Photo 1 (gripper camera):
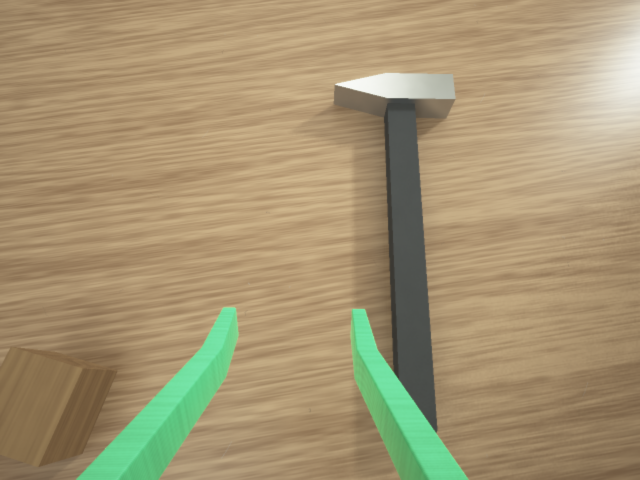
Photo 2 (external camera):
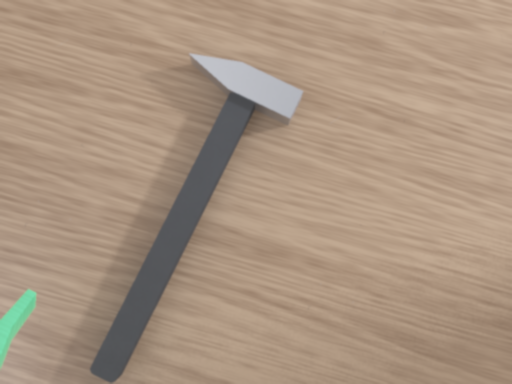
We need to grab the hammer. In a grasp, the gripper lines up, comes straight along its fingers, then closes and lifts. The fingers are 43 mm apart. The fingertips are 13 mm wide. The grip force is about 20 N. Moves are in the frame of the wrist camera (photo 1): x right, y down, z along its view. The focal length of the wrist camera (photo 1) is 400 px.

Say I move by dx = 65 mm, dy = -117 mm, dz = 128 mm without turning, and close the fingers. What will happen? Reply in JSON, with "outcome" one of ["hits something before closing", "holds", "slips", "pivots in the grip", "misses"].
{"outcome": "holds"}
